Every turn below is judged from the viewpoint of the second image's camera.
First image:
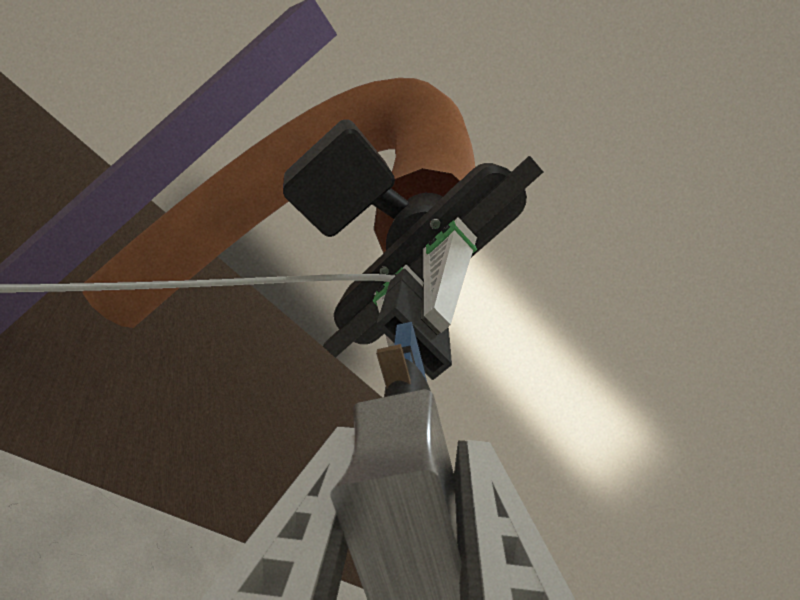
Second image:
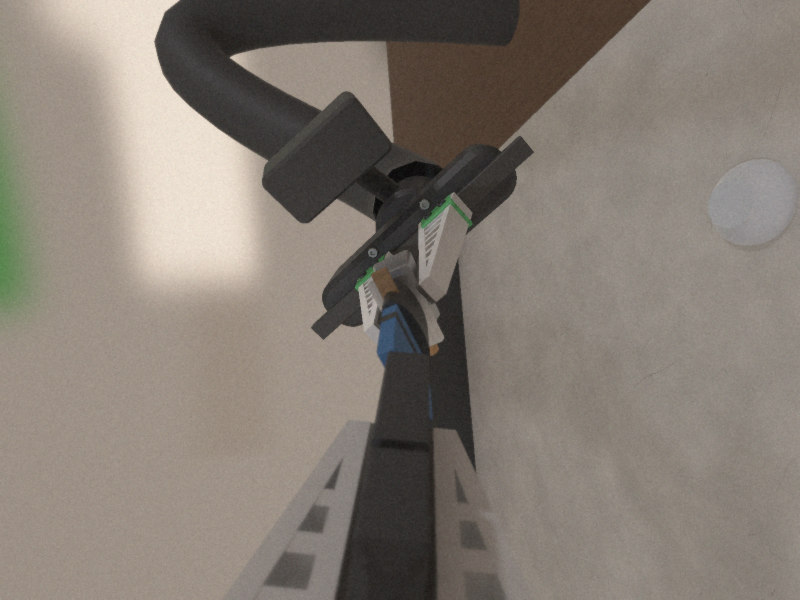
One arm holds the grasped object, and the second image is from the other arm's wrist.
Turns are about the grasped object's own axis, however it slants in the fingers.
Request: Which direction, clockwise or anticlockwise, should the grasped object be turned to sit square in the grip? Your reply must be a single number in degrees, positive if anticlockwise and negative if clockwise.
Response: 18
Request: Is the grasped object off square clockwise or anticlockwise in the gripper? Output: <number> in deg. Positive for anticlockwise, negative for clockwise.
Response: -18
